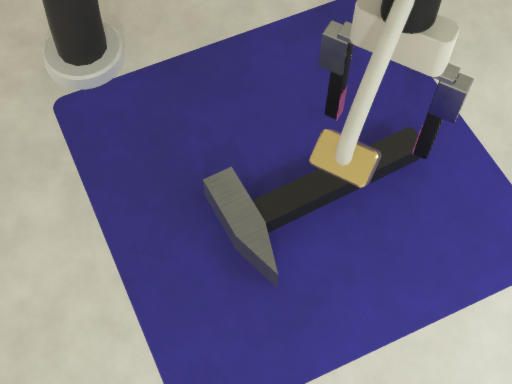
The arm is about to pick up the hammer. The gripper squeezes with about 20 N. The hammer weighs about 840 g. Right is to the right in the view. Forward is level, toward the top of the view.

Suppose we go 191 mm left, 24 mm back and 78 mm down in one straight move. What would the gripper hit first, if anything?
The hammer
